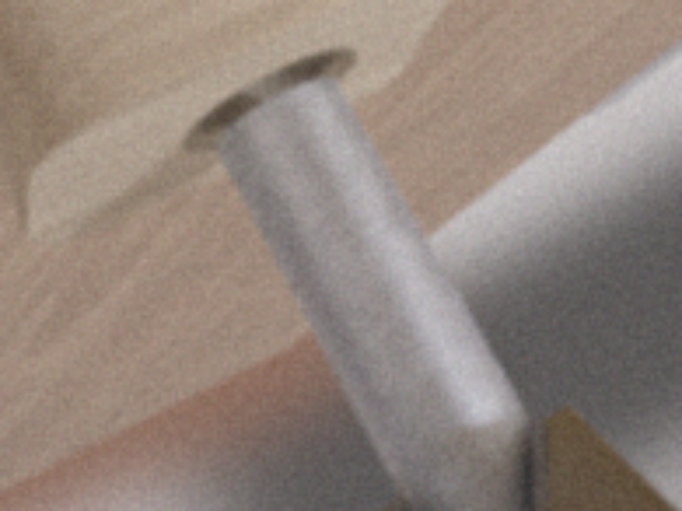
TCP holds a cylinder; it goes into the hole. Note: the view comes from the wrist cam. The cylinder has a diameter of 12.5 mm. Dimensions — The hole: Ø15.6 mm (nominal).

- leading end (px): (276, 115)
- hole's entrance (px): (270, 101)
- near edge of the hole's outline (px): (260, 82)
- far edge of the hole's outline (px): (280, 118)
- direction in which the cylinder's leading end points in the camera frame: [-0.48, -0.83, 0.28]
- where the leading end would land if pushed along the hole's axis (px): (269, 102)
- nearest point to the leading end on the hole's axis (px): (277, 114)
